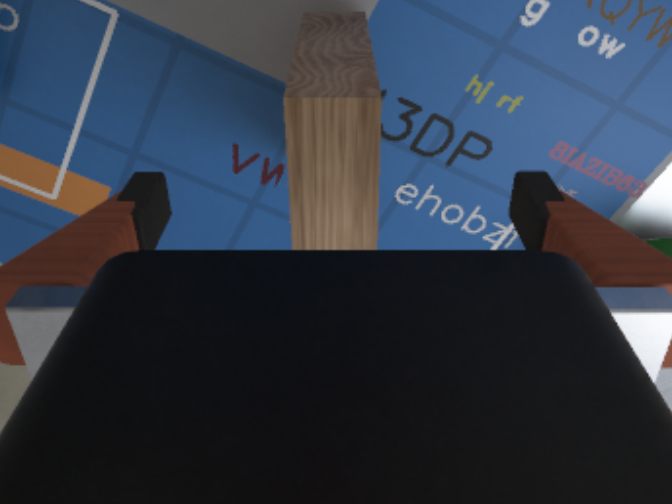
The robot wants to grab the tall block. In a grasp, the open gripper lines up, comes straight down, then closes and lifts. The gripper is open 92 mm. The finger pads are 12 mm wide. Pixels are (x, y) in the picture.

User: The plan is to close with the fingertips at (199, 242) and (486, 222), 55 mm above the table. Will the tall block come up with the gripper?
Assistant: Yes.
